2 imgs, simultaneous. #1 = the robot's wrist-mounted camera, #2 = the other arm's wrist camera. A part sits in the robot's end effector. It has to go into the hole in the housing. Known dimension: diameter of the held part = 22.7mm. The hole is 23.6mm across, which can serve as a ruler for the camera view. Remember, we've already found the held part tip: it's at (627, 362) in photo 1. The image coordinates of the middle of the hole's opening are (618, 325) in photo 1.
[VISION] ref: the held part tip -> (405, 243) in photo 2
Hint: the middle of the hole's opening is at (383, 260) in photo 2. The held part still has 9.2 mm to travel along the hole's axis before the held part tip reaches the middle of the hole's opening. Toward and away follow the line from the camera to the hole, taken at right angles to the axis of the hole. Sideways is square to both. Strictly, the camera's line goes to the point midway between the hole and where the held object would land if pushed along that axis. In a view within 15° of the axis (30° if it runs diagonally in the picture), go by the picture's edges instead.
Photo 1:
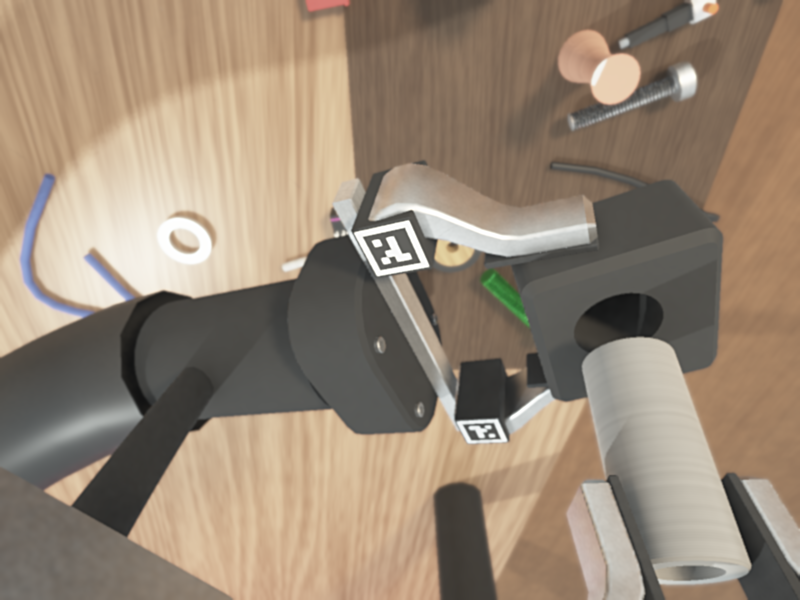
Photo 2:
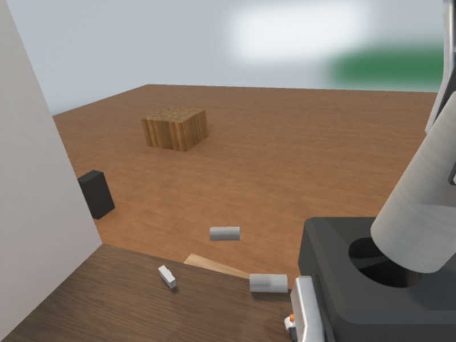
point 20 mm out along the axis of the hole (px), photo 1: (647, 383)
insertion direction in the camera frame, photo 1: [-0.03, -0.66, 0.75]
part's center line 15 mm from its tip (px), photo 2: (429, 211)
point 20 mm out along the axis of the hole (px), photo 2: (399, 215)
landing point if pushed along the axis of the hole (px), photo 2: (397, 262)
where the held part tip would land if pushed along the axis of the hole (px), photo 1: (615, 337)
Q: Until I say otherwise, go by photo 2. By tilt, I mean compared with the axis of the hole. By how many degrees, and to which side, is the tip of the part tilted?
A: 10.0° to the left
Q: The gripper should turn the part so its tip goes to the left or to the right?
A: So the tip goes to the right.
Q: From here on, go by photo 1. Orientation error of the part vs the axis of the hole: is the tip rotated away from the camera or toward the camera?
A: toward
